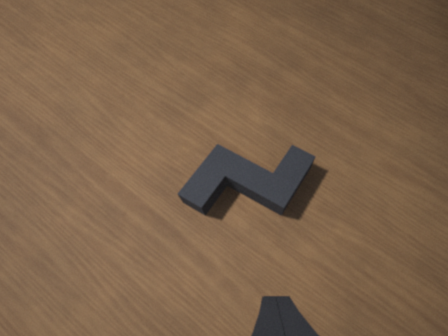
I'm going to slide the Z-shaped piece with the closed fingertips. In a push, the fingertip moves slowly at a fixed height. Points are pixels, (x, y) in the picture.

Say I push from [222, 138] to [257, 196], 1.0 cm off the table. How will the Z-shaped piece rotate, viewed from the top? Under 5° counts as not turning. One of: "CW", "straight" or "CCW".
CCW
